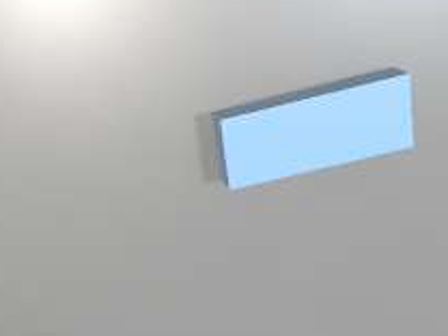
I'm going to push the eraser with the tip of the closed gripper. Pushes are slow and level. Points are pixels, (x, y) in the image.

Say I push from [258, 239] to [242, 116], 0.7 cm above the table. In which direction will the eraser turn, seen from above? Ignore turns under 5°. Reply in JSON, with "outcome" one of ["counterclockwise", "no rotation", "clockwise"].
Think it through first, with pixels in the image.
In the image, it goes mostly up.
The center of mass is at [311, 129].
The push's line passes left of the center of mass.
Pushing up, left of the center of mass, turns it clockwise.
Answer: {"outcome": "clockwise"}
